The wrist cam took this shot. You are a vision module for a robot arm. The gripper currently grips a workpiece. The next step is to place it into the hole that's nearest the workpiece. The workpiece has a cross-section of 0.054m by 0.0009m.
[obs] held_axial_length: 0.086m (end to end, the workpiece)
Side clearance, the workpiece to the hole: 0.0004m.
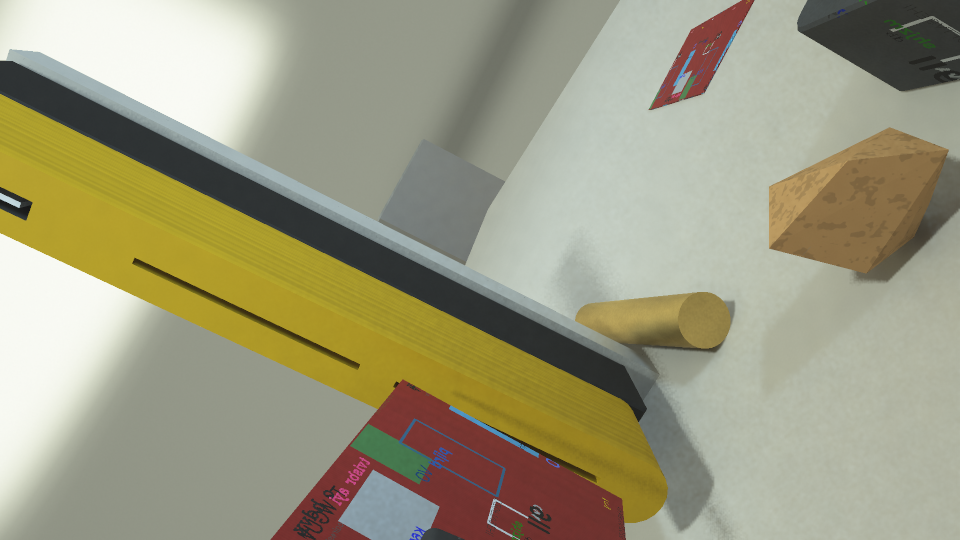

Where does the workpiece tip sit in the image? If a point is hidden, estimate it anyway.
(510, 439)
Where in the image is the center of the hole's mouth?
(498, 433)
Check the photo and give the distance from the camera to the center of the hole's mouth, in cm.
16.2 cm
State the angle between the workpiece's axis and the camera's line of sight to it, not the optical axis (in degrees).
25 degrees
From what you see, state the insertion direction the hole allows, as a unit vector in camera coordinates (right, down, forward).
[0.00, -0.26, 0.97]
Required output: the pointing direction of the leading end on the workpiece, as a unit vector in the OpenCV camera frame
[0.16, -0.17, 0.97]
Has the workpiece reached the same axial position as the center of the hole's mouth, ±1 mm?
No
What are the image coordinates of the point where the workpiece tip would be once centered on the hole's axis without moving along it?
(500, 458)
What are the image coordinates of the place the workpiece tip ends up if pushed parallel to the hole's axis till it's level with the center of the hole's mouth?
(508, 415)
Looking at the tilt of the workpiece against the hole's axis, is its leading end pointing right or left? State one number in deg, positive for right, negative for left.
9
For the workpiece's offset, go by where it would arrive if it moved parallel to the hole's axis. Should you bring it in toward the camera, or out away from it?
Out away from it
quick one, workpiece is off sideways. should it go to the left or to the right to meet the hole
to the left
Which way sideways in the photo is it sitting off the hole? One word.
right
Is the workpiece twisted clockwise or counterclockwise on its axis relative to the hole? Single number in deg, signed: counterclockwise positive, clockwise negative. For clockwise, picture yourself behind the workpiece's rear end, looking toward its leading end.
1
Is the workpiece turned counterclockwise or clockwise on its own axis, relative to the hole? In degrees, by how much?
Counterclockwise, 1 degree
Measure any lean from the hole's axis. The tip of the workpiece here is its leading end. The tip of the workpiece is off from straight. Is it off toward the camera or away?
away
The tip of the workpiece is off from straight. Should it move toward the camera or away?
toward
